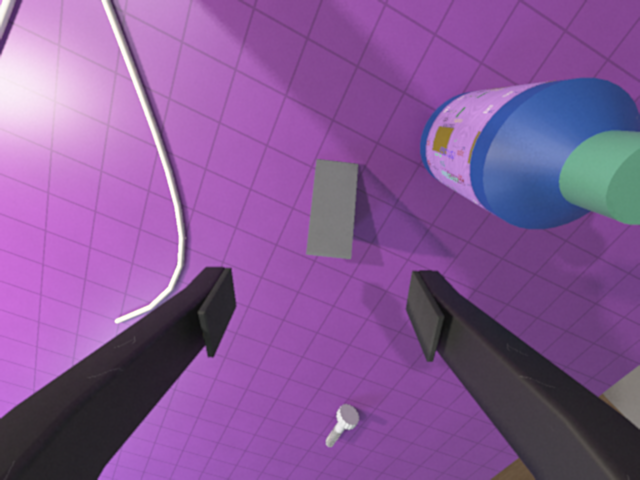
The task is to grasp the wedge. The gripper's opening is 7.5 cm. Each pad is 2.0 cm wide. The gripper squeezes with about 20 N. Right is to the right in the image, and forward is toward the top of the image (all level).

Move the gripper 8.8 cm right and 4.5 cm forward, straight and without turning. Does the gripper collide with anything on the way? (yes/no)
yes
